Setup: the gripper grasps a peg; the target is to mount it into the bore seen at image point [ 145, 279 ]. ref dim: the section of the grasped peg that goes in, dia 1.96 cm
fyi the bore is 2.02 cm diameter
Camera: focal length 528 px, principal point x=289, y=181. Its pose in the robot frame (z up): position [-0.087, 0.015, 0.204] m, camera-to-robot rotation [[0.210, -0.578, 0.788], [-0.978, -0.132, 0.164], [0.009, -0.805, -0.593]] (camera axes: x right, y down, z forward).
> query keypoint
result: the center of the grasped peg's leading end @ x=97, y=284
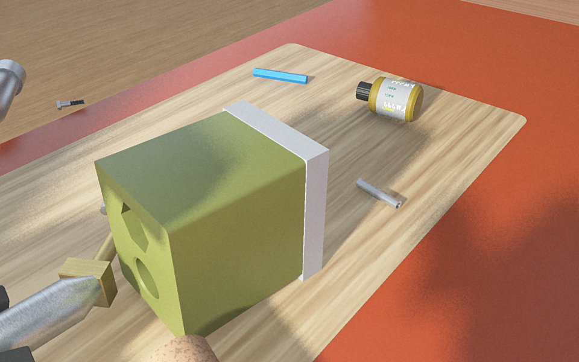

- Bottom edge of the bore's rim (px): x=156, y=300
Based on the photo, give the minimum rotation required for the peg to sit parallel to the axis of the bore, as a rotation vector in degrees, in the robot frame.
[0, 0, -5]
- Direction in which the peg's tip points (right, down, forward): [0.69, -0.42, 0.59]
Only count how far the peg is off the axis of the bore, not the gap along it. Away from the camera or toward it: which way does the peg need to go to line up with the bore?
toward
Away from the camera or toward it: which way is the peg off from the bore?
away
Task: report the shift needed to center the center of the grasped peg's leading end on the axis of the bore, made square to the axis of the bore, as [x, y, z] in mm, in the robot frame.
[-7.0, -9.5, 0.5]
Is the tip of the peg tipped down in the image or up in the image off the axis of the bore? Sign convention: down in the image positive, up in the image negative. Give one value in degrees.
-3.5
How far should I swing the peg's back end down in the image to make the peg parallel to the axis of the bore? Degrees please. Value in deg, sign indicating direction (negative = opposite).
-3.5
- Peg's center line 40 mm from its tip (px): x=3, y=340
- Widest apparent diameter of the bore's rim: 46 px
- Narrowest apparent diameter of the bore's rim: 12 px
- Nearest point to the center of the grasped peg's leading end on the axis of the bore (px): x=109, y=299
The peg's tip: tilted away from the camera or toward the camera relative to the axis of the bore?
Away
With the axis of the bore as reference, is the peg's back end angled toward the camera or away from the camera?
Toward
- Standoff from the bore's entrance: 17.0 mm
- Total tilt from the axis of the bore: 5.1°
